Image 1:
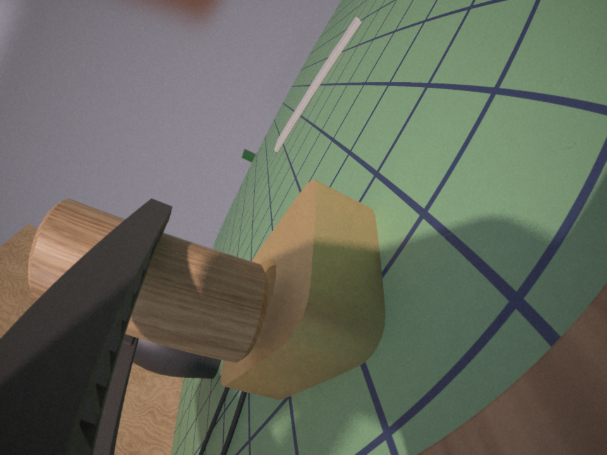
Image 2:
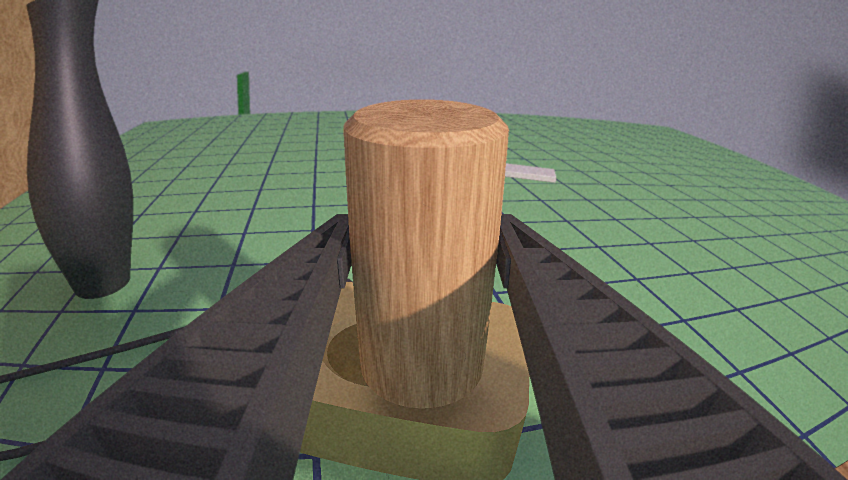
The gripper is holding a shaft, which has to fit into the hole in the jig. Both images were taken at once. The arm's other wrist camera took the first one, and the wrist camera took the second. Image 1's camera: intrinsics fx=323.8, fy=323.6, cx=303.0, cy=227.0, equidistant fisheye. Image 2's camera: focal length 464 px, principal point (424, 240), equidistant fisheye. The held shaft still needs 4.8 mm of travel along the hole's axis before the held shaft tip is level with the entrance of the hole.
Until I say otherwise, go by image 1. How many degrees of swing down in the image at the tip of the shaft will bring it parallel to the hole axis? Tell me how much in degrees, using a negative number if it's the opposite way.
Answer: 5

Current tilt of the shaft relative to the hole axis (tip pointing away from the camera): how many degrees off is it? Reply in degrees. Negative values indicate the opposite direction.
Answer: 2

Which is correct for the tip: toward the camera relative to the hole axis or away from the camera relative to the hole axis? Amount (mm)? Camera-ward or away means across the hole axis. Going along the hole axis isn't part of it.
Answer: Toward, 18.5 mm
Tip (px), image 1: (250, 314)
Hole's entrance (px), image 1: (254, 304)
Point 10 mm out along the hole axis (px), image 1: (229, 294)
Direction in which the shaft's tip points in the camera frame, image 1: [0.88, 0.32, 0.34]
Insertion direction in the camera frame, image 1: [0.87, 0.39, 0.30]
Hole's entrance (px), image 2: (382, 345)
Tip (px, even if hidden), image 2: (421, 367)
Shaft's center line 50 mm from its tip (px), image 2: (425, 186)
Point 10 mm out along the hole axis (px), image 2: (382, 317)
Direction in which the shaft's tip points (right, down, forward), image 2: [-0.01, 0.88, 0.48]
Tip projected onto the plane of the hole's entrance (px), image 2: (421, 381)
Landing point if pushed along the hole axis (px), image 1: (265, 319)

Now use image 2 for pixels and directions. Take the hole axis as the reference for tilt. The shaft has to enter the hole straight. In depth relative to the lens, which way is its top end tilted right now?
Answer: Toward the lens
